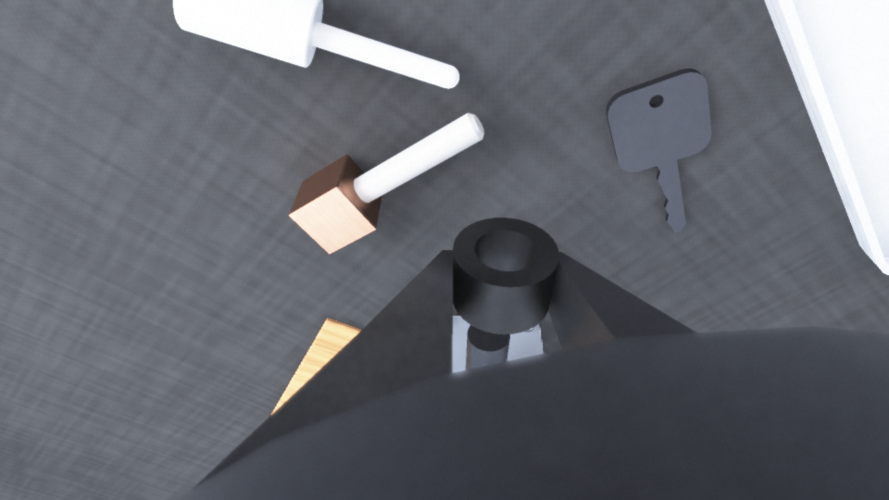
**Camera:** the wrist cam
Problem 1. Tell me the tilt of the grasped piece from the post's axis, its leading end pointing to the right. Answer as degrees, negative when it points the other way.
0
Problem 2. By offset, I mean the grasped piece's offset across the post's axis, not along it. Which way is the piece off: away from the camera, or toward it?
toward
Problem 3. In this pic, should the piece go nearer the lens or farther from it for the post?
Farther
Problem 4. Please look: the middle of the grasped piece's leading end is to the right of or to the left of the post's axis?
right
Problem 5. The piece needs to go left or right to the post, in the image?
Left
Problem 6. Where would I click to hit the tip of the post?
[488, 334]
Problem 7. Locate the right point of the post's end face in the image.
[510, 336]
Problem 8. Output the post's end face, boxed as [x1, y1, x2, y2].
[467, 318, 510, 351]
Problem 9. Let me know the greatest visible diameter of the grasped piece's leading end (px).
98
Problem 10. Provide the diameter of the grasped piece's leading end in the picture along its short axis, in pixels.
70
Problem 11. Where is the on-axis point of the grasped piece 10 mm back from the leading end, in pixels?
[503, 270]
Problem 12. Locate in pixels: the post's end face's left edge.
[467, 331]
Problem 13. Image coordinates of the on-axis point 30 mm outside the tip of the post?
[495, 261]
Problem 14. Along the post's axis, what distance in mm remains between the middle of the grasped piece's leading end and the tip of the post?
20.5 mm
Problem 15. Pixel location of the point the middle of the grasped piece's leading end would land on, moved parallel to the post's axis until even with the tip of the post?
[495, 344]
